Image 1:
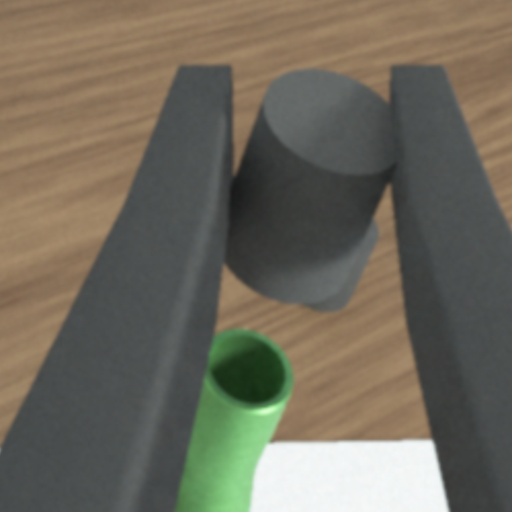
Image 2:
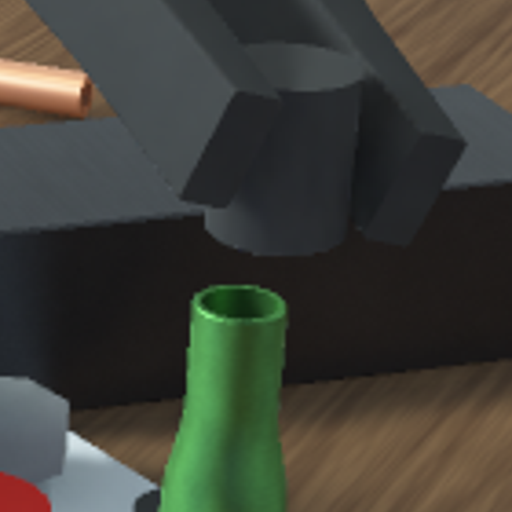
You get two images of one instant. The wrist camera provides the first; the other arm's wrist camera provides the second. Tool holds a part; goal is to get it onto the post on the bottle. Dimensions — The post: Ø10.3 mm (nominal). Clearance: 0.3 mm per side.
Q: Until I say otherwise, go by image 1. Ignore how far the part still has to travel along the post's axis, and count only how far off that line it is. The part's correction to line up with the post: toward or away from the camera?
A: Toward
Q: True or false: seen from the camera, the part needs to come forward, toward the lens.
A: True
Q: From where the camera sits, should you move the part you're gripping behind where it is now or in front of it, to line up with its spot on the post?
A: In front
